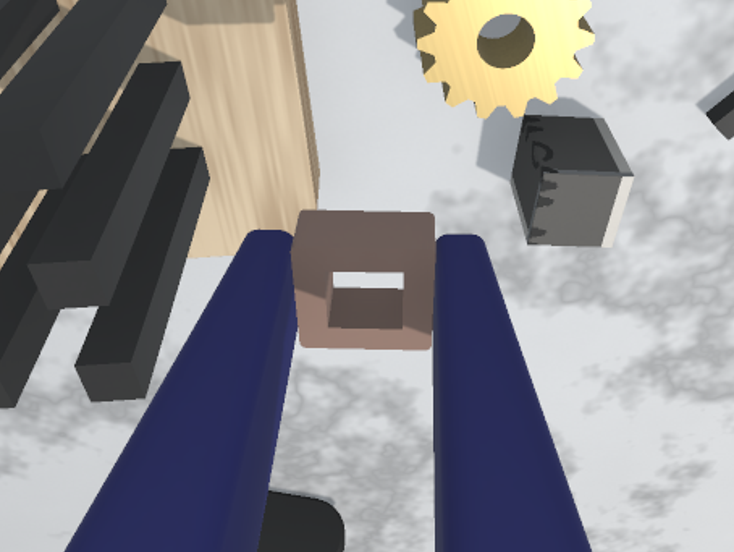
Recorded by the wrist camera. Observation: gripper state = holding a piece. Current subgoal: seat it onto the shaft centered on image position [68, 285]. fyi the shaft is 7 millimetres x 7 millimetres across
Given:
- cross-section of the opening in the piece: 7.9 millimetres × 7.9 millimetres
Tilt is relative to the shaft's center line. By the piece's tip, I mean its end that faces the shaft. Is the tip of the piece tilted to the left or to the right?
The tip is tilted to the right.

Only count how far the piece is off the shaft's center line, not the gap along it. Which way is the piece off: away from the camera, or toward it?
toward

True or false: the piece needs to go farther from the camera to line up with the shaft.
True

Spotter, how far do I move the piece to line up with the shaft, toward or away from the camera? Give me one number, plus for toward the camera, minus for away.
-14 mm

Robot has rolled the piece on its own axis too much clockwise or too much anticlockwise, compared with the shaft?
clockwise

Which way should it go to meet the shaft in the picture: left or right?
Left

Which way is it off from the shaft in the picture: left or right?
Right
